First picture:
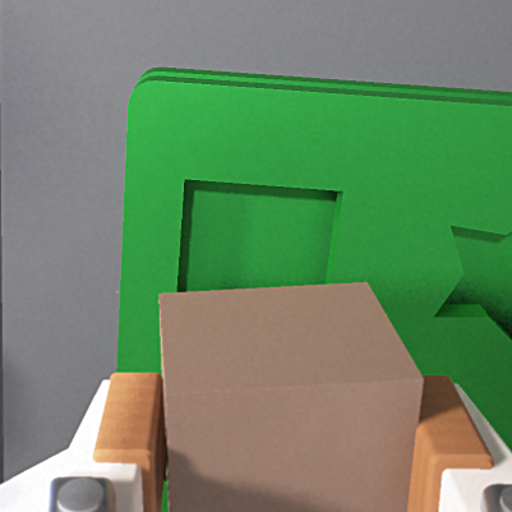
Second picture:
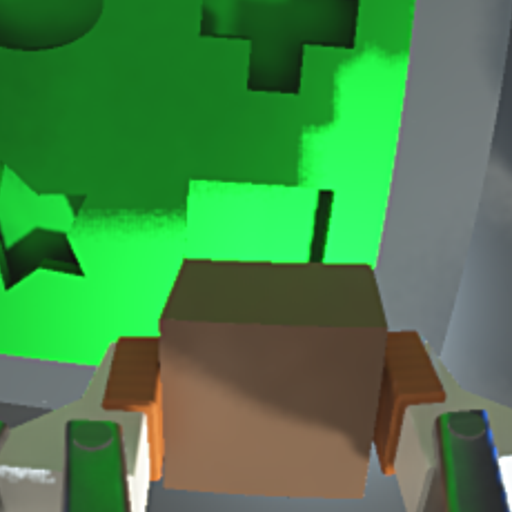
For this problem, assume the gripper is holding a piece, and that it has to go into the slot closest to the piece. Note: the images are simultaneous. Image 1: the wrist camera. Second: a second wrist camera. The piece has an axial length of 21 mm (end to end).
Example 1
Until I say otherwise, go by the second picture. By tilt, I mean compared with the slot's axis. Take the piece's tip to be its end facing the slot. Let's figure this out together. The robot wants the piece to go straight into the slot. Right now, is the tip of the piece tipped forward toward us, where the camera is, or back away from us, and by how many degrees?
Back away from us, 5 degrees.

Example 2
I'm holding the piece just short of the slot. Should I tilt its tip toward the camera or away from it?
Toward the camera.

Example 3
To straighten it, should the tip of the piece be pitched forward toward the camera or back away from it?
The tip should be pitched forward toward the camera.

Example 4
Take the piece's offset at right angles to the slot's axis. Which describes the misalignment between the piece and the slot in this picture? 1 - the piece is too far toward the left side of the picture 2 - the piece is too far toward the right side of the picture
2

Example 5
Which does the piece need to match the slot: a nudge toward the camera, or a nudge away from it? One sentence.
It needs a nudge away from the camera.

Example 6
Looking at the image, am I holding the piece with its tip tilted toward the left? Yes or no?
No

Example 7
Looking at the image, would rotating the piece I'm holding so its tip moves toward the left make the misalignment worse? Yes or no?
No

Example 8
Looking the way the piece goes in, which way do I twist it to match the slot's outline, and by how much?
Clockwise, 5°

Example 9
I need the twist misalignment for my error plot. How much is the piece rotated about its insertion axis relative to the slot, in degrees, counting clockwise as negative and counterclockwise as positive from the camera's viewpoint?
5°
